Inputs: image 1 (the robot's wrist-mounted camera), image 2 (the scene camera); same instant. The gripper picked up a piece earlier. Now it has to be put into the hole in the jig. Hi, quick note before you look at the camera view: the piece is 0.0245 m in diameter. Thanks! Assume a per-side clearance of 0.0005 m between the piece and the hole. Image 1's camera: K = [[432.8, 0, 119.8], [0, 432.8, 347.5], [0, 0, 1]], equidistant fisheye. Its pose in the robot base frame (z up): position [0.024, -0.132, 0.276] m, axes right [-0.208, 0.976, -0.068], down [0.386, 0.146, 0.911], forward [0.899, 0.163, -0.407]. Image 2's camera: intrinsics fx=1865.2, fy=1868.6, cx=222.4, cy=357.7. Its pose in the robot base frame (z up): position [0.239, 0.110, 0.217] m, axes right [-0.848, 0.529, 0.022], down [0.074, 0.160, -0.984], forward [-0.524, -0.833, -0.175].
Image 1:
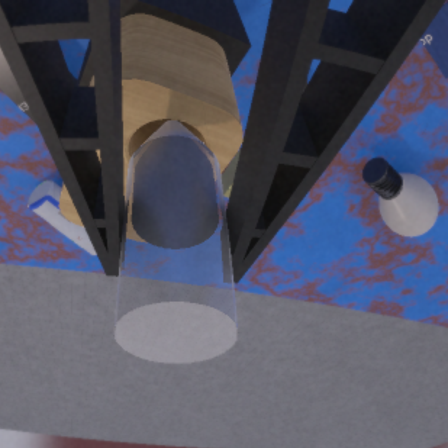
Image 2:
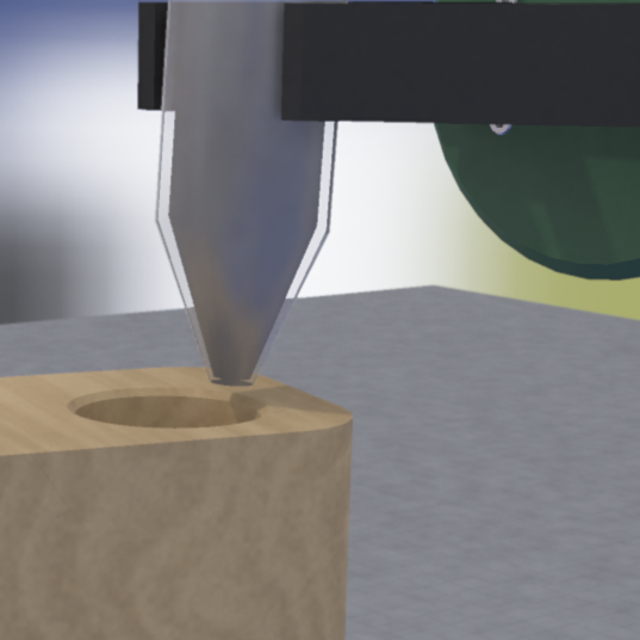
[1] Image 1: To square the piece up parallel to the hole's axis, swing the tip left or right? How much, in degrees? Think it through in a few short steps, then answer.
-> Tip at (172, 128)
50 mm back along its center line: (175, 251)
If it were straight, that would be at (173, 259)
The difference has a component of 1.9 px right
At about 4.41 px/mm, that's 1.9 / 4.41 = 0.4 mm
Its rear end leans asin(0.4 / 50) = 0° that way
=> 0 degrees

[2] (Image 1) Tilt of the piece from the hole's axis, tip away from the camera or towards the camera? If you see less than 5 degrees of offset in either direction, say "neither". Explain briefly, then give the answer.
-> Tip at (172, 128)
50 mm back along its center line: (175, 251)
If it were straight, that would be at (173, 259)
The difference has a component of 7.8 px towards the camera
At about 2.61 px/mm, that's 7.8 / 2.61 = 3.0 mm
Its rear end leans asin(3.0 / 50) = 3° that way, so its tip points away from the camera
=> neither

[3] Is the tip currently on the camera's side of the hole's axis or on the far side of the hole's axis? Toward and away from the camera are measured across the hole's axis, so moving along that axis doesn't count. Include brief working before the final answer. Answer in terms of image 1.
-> Image 1: tip at (172, 128), hole at (167, 152)
Image 2: tip at (231, 382), hole at (168, 406)
Let g be the gap along the axis, d the offset away from image 1's camera, and s the offset to the right in image 1
s ≈ 1.6 mm
In image 1 it looks -7.5 mm out along the axis: 0.64 g + 0.77 d - 0.01 s = -7.5
In image 2 it looks 3.5 mm out along the axis: 0.98 g - 0.15 d - 0.14 s = 3.5
Solving: g = 2.1 mm, d = -11.4 mm
=> Camera's side

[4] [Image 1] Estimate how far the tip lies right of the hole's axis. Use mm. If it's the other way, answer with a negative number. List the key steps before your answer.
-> Tip at (172, 128), hole at (167, 152)
Gap along the axis ≈ 2.1 mm
Pushed straight in, it lands at (172, 124)
Its miss has a component of 5.0 px right
Scale that way ≈ 3.2 px/mm
Offset = 5.0 / 3.2 = 1.6 mm
=> 1.6
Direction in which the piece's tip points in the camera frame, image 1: [0.07, -0.89, 0.46]
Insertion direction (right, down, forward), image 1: [0.07, -0.91, 0.41]
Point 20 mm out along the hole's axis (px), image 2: (170, 261)
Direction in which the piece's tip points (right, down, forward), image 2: [-0.07, 0.99, 0.14]
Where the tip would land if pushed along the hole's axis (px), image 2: (231, 397)
